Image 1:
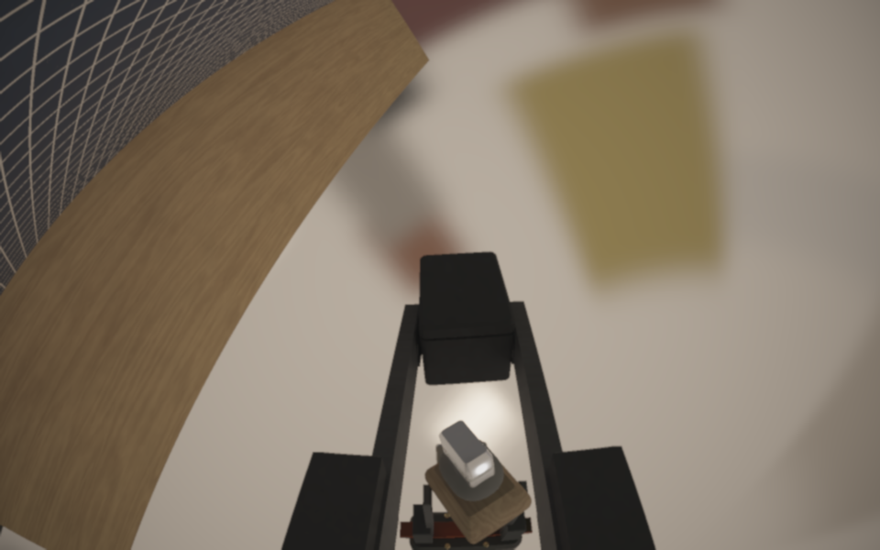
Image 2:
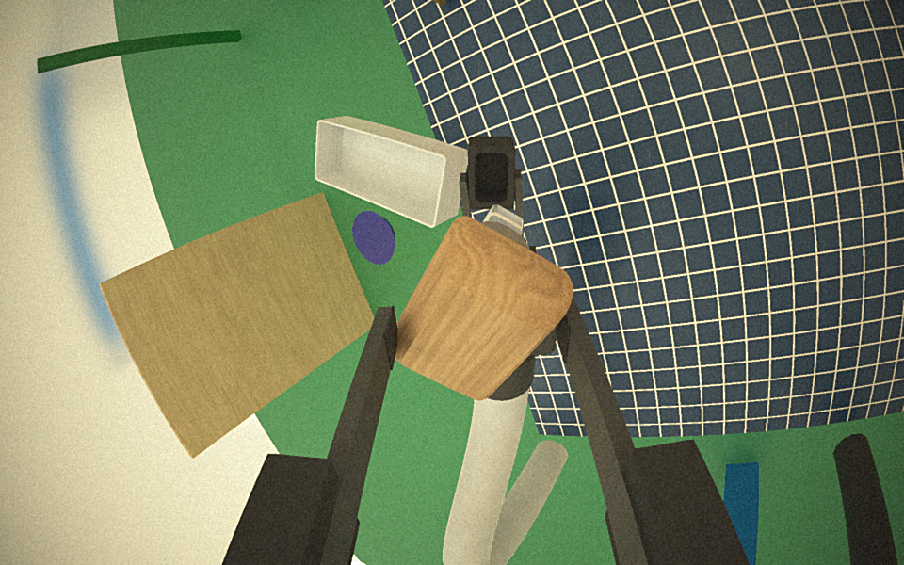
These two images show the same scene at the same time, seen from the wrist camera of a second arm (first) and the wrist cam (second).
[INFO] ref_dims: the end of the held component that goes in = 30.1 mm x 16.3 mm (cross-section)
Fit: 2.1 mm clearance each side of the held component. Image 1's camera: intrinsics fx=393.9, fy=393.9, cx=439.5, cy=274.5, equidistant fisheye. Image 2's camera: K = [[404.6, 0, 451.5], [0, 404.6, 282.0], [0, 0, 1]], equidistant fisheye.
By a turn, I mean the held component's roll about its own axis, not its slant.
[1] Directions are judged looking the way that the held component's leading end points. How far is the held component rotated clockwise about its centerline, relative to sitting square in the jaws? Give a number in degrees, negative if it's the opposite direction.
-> 30
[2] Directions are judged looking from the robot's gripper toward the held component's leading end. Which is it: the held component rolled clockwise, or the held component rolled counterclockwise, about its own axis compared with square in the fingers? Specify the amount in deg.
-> Clockwise, 30°
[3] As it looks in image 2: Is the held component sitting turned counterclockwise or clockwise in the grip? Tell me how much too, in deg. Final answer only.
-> Clockwise, 30°
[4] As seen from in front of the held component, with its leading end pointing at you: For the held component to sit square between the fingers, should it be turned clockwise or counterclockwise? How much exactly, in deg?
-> Clockwise, 30°
